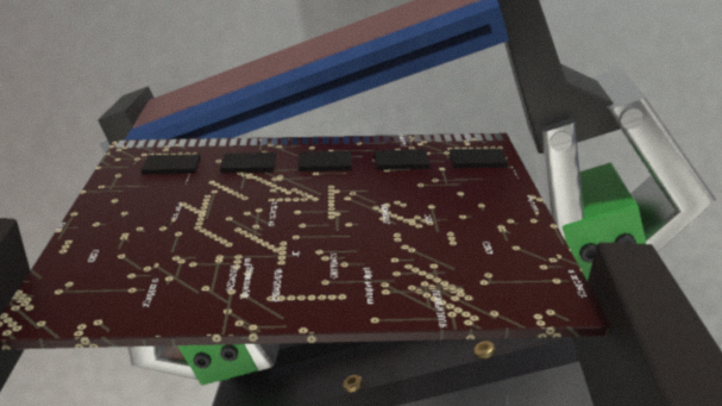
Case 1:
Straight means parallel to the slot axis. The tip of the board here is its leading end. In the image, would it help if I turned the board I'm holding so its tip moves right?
Yes
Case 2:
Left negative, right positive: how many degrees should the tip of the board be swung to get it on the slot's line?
2°
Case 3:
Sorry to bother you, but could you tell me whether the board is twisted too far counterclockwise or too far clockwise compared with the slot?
Clockwise
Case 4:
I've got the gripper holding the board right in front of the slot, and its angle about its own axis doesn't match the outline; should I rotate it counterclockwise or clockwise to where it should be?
Rotate it 21° counterclockwise.
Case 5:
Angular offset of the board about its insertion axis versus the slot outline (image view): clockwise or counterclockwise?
clockwise
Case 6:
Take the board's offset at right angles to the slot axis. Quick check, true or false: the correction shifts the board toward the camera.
True
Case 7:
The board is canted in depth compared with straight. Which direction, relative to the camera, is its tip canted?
Away from the camera
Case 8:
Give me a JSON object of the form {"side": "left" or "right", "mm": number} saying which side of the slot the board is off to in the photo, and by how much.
{"side": "right", "mm": 2.6}
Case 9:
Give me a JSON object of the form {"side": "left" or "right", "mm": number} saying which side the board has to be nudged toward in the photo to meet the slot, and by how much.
{"side": "left", "mm": 2.6}
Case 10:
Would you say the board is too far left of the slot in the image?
No
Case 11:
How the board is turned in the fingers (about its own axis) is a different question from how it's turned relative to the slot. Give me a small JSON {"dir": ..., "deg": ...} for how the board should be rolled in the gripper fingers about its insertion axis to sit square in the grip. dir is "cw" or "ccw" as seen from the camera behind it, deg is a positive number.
{"dir": "cw", "deg": 2}
